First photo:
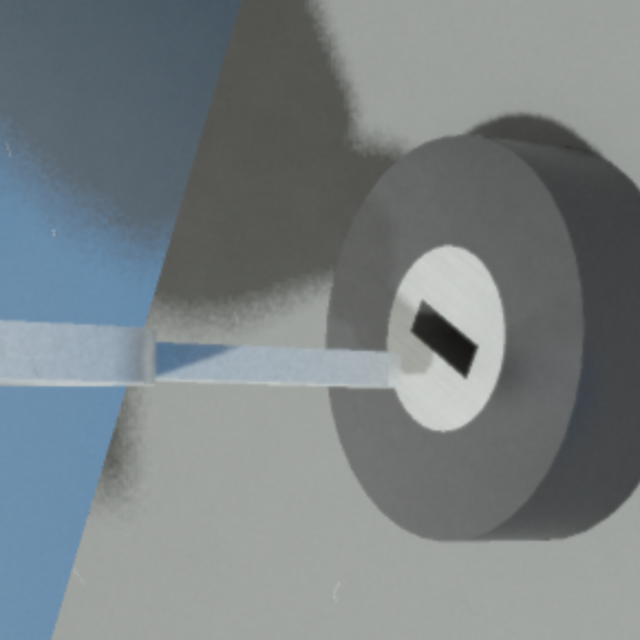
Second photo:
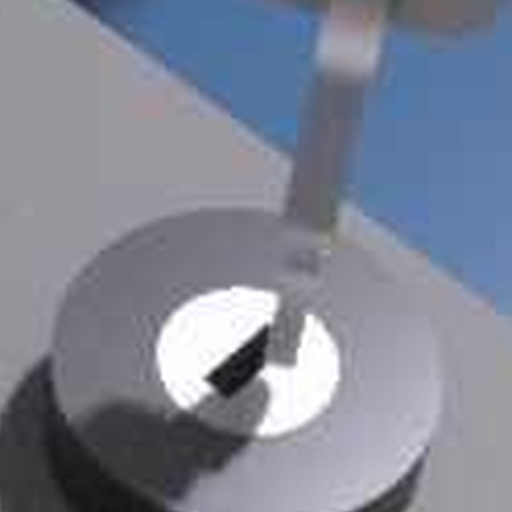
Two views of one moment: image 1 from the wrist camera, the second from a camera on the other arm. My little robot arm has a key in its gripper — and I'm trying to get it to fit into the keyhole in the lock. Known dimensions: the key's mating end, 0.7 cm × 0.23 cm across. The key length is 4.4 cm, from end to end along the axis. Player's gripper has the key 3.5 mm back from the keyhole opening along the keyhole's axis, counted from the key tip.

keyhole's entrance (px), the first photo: [444, 338]
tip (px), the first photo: [391, 370]
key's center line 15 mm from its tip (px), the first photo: [211, 364]
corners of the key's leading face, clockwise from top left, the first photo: [382, 354], [401, 354], [400, 387], [382, 387]
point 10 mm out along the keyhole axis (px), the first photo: [329, 333]
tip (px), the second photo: [281, 356]
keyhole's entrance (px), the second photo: [247, 360]
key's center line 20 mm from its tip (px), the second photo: [322, 177]
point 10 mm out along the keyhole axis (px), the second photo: [265, 277]
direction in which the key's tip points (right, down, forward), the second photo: [-0.10, 0.59, 0.80]
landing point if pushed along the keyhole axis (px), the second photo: [275, 384]
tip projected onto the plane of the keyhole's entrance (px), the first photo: [430, 372]
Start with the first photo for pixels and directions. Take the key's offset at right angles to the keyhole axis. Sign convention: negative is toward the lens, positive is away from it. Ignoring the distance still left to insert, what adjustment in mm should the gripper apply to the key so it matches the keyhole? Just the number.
-1
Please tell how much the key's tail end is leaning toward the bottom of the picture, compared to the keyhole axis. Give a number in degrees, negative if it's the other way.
0
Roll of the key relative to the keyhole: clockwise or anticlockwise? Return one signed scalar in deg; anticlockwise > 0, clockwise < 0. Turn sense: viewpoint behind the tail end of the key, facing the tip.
29
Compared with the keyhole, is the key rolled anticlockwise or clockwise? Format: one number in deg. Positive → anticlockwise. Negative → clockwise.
29
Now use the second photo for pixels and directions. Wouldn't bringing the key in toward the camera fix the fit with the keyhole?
No
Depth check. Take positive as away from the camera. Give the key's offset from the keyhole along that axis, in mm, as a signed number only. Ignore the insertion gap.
-2
